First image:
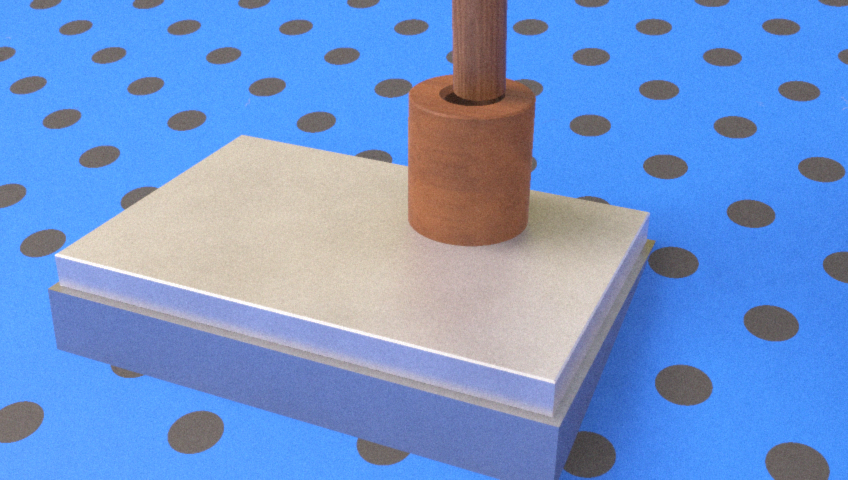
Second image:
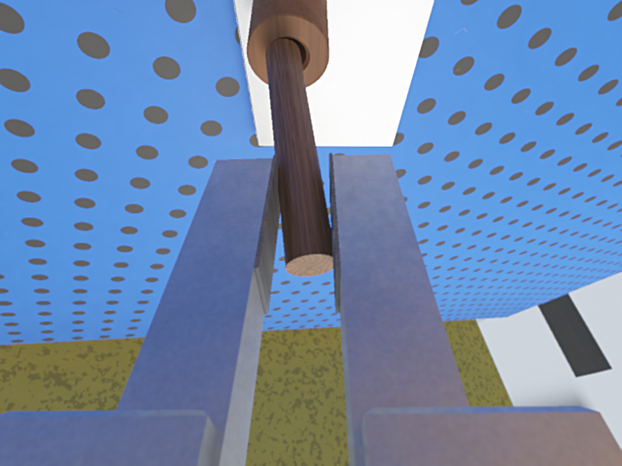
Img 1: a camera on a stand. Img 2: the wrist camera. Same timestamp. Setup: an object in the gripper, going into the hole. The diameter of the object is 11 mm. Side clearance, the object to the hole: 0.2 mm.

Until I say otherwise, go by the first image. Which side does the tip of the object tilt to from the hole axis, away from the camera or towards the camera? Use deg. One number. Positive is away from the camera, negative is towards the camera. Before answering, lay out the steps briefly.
If it were straight, the object would be seen about 70° from end-on
It's seen about 64° from end-on
Its back end leans 70 - 64 = 6° towards the camera, so its tip points away from the camera
Answer: 6
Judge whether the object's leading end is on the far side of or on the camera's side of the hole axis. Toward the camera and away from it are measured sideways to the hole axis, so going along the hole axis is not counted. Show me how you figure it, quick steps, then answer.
The first image: tip at (479, 88), hole at (472, 94)
The second image: tip at (282, 55), hole at (288, 56)
Let g be the gap along the axis, d the offset away from the first image's camera, and s the offset to the right in the first image
s ≈ 1.5 mm
In the first image it looks 1.2 mm out along the axis: 0.94 g + 0.35 d = 1.2
In the second image it looks -1.8 mm across the axis (right is positive): -0.9 d - 0.43 s = -1.8
Solving: g = 0.8 mm, d = 1.3 mm
Answer: far side
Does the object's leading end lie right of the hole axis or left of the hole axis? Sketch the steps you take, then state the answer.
Tip at (479, 88), hole at (472, 94)
Gap along the axis ≈ 0.8 mm
Pushed straight in, it lands at (479, 92)
Its miss has a component of 7.3 px right
Scale that way ≈ 4.81 px/mm
Offset = 7.3 / 4.81 = 1.5 mm
Answer: right
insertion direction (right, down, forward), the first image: [-0.01, 0.88, 0.47]
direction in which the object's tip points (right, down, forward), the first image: [0.03, 0.82, 0.57]
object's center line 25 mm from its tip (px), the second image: (290, 110)
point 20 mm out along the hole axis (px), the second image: (286, 100)
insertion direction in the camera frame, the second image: [-0.01, -0.87, 0.49]
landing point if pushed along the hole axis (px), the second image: (282, 54)
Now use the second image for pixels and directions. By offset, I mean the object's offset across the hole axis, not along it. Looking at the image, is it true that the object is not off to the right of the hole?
Yes
